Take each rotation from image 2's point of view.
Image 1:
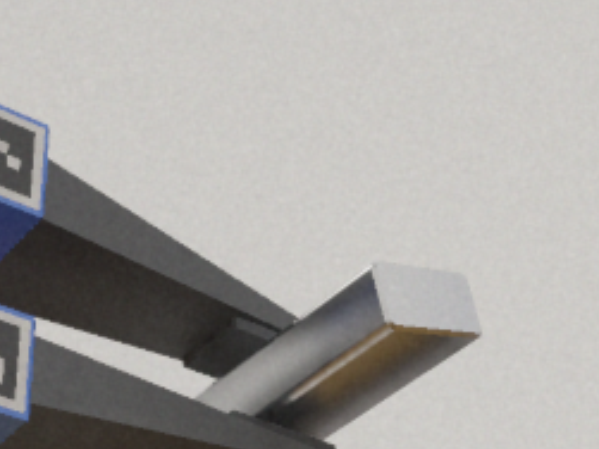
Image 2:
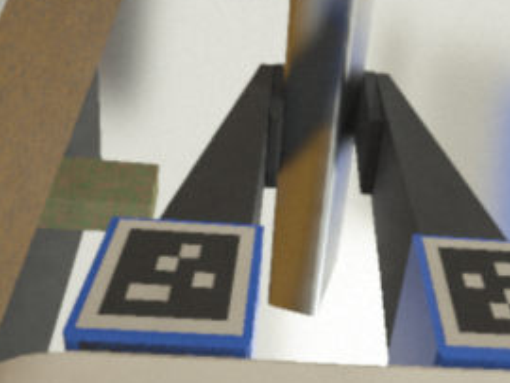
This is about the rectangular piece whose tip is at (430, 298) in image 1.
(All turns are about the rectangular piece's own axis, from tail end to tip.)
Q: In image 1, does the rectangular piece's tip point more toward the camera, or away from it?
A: toward

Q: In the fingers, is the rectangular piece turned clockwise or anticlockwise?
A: clockwise
